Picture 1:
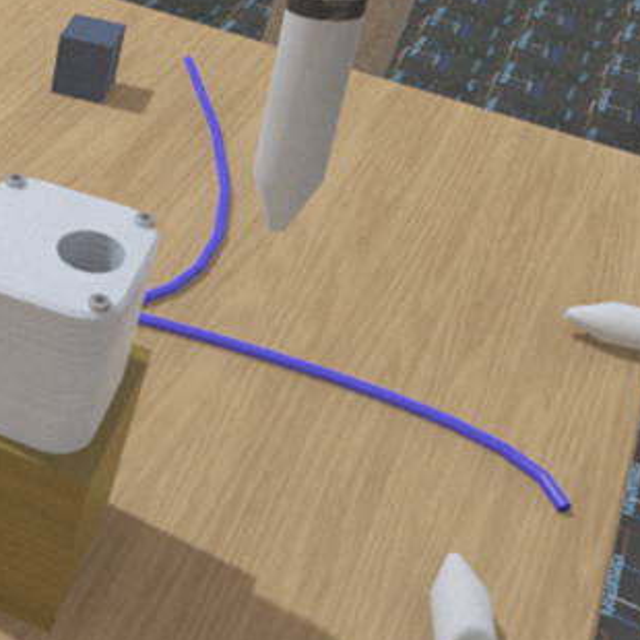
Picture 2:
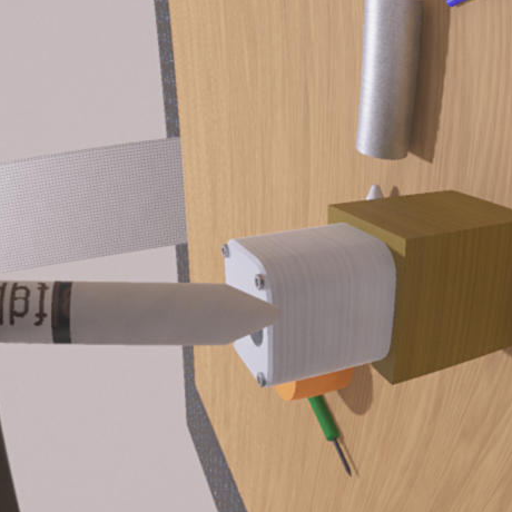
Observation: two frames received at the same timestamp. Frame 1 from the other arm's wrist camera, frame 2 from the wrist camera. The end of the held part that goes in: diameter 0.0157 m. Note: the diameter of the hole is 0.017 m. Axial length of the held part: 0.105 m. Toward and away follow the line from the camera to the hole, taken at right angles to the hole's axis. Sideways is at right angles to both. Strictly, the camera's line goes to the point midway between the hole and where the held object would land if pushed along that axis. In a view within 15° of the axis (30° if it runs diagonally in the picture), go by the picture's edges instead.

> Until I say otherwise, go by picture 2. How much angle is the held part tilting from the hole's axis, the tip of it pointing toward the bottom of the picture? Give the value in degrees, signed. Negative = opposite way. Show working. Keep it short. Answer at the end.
Tip at (278, 314)
50 mm back along its center line: (81, 312)
If it were straight, that would be at (83, 349)
The difference has a component of 37.0 px toward the top of the picture
At about 4.08 px/mm, that's 37.0 / 4.08 = 9.1 mm
Its tail end leans asin(9.1 / 50) = 10° that way, so its tip points toward the bottom of the picture
=> 10
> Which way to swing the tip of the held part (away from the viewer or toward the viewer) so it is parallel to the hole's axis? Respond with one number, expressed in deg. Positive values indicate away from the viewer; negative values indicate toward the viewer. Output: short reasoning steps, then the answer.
If it were straight, the held part would be seen about 69° from end-on
It's seen about 72° from end-on
Its tail end leans 72 - 69 = 3° away from the viewer, so its tip points toward the viewer
=> 3
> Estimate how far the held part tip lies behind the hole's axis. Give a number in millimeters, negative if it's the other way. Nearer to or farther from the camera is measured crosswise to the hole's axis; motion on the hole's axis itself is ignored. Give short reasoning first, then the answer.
Picture 2: tip at (278, 314), hole at (254, 322)
Picture 1: tip at (276, 228), hole at (91, 251)
Let g be the gap along the axis, d the offset away from picture 2's camera, and s the offset downward in picture 2
s ≈ -1.0 mm
In picture 2 it looks -6.5 mm out along the axis: 0.95 g + 0.3 d = -6.5
In picture 1 it looks 41.7 mm across the axis (right is positive): -0.96 d + 0.28 s = 41.7
Solving: g = 7.0 mm, d = -43.7 mm
=> -43.7
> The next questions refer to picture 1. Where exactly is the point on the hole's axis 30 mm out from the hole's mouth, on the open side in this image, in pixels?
(113, 146)
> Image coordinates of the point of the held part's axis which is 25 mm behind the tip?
(298, 130)
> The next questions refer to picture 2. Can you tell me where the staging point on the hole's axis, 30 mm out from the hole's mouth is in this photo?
(168, 338)
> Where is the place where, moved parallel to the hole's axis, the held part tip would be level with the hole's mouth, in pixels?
(303, 309)
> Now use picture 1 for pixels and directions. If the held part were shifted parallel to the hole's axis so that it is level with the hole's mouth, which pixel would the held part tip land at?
(268, 252)
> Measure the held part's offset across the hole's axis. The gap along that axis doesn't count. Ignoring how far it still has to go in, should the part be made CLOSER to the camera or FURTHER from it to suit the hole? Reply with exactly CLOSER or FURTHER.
CLOSER
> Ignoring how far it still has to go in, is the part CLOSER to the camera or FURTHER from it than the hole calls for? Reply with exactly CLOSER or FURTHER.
FURTHER
